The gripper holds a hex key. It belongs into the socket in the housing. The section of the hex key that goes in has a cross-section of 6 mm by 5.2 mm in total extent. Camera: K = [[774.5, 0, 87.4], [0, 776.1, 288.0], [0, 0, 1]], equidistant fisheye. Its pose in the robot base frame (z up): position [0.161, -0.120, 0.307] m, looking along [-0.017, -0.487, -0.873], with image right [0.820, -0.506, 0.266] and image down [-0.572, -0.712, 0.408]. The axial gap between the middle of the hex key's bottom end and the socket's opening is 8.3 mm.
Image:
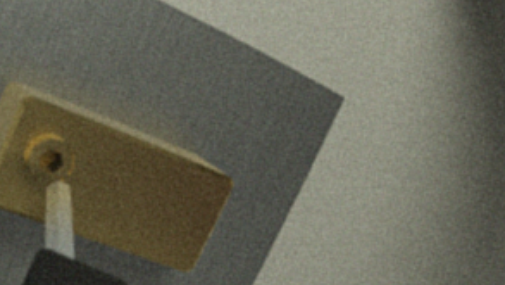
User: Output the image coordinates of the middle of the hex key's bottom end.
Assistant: (58, 192)
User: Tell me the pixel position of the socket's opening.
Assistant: (51, 161)
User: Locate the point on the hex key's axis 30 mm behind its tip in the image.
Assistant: (59, 241)
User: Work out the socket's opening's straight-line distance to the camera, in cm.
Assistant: 18.5 cm
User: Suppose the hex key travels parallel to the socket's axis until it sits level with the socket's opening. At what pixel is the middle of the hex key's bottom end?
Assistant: (50, 182)
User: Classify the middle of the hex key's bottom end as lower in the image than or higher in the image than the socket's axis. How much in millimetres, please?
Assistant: lower, 5.0 mm
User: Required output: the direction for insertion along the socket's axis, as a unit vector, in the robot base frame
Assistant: [0.00, 0.00, -1.00]
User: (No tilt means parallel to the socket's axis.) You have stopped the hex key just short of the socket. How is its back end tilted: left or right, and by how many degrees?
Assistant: Left, 13°
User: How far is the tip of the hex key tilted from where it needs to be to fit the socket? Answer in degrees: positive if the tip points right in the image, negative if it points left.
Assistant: +13°
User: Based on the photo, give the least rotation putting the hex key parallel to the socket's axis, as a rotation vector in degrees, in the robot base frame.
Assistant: [6, 11, 0]
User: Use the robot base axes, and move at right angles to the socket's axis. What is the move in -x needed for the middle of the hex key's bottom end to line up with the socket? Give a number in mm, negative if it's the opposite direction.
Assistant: -2.9
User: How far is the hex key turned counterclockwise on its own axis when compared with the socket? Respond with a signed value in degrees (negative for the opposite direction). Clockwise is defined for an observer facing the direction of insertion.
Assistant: -1
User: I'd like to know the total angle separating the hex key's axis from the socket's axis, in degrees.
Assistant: 13 deg
